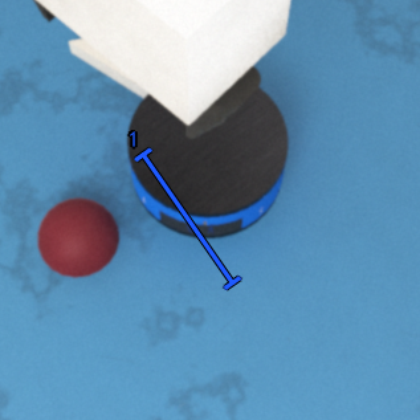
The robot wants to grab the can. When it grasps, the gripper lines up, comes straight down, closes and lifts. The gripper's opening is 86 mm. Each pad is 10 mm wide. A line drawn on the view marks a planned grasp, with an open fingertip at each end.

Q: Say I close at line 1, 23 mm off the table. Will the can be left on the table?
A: Yes
